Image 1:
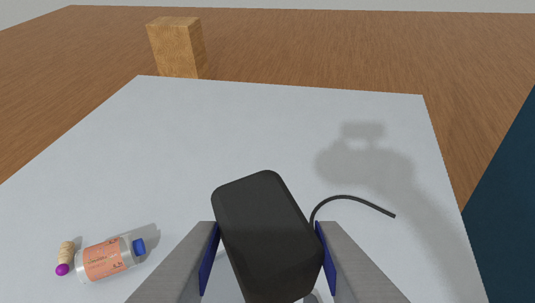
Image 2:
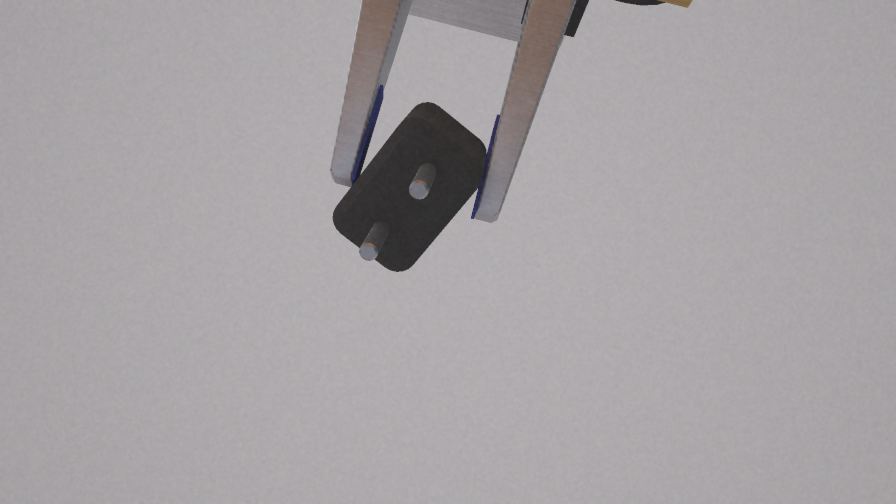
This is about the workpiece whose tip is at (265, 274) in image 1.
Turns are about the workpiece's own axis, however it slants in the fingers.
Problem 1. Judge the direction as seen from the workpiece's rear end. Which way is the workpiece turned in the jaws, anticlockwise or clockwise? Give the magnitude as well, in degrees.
Anticlockwise, 25°

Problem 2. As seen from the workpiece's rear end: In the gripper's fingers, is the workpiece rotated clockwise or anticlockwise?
Anticlockwise

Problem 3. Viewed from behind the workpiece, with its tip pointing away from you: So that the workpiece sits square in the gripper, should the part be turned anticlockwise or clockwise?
Clockwise

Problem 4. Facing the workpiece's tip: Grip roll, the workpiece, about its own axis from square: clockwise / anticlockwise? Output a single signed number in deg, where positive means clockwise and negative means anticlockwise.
25
